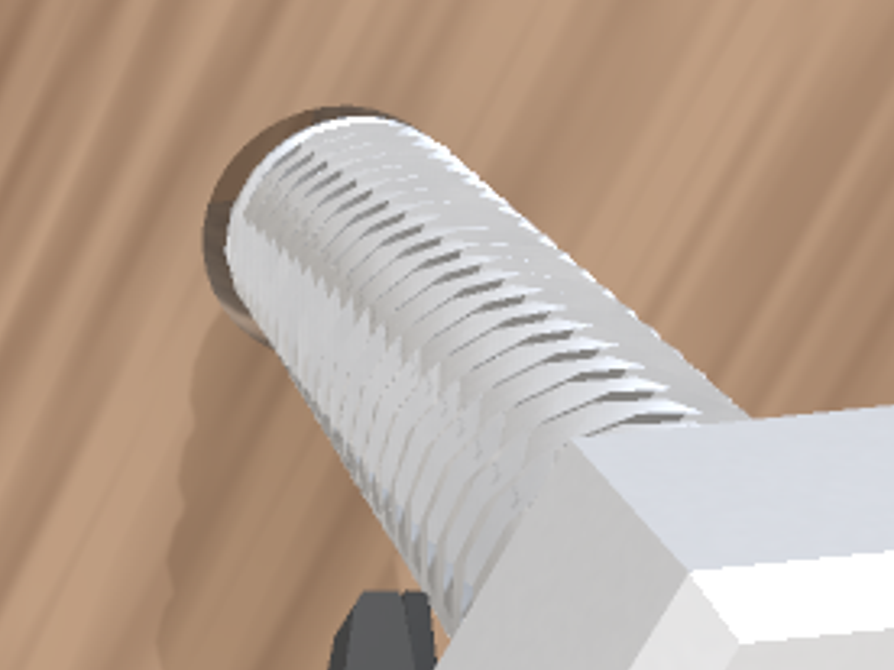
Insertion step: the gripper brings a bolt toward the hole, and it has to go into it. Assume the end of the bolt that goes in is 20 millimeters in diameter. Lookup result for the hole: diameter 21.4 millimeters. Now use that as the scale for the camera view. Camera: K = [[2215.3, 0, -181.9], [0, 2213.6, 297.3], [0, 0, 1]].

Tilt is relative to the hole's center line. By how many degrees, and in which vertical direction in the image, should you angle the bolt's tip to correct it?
2° down
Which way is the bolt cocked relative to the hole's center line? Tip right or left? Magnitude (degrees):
0°
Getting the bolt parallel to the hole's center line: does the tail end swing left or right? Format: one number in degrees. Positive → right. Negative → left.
0
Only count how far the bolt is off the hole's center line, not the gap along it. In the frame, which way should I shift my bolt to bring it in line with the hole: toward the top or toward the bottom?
bottom
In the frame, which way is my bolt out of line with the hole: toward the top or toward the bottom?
top
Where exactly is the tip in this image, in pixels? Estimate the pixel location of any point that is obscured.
(349, 233)
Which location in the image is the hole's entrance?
(334, 235)
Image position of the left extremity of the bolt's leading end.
(235, 234)
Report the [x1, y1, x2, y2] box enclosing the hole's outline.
[202, 105, 465, 360]
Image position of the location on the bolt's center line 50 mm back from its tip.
(557, 483)
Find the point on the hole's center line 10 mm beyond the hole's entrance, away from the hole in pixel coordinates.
(364, 267)
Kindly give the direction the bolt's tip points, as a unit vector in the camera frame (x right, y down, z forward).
[-0.01, -0.31, 0.95]
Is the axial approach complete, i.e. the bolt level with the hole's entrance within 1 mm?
no
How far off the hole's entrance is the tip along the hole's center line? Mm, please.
5 mm
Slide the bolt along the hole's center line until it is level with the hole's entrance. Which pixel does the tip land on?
(334, 217)
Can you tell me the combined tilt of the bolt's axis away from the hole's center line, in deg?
2°
